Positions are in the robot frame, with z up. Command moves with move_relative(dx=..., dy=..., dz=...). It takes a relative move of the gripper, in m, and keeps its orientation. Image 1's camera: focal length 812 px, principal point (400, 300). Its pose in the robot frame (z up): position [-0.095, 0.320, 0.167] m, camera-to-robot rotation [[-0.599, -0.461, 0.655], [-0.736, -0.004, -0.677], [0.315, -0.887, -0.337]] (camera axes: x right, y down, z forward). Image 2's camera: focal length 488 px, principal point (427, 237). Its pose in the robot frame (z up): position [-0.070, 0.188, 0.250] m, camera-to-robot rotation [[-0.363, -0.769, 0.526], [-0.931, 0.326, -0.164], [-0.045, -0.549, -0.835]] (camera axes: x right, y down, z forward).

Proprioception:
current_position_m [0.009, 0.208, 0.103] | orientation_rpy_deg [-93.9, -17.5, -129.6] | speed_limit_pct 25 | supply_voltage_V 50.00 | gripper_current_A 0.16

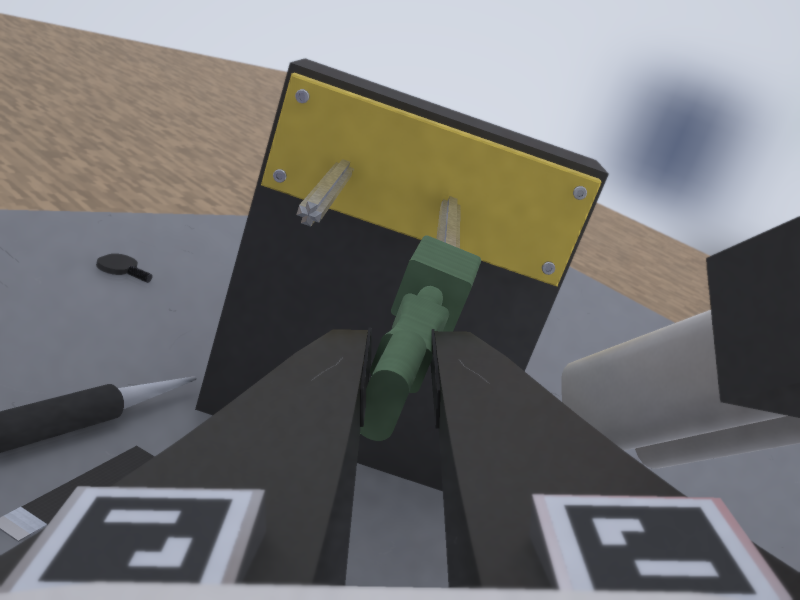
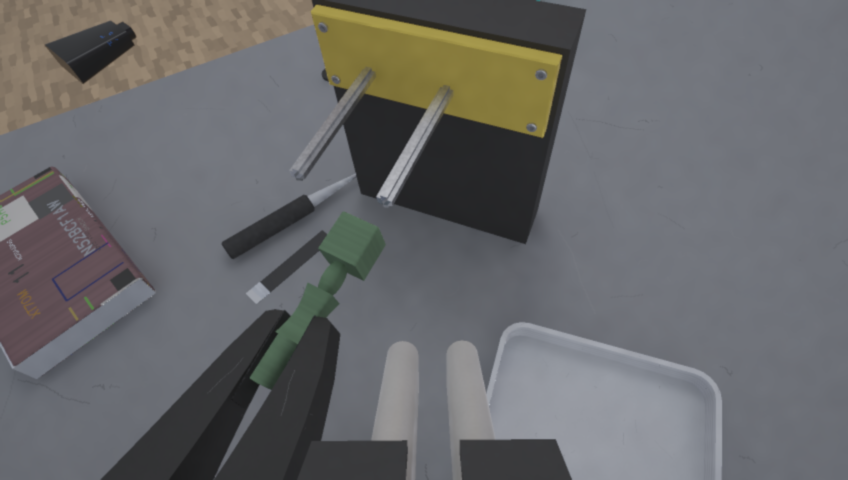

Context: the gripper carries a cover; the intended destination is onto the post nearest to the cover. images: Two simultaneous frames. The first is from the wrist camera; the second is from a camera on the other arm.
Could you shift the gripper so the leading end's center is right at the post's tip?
move_relative(dx=0.008, dy=-0.009, dz=-0.001)

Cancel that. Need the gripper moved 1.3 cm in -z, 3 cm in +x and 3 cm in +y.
move_relative(dx=0.030, dy=0.030, dz=-0.013)
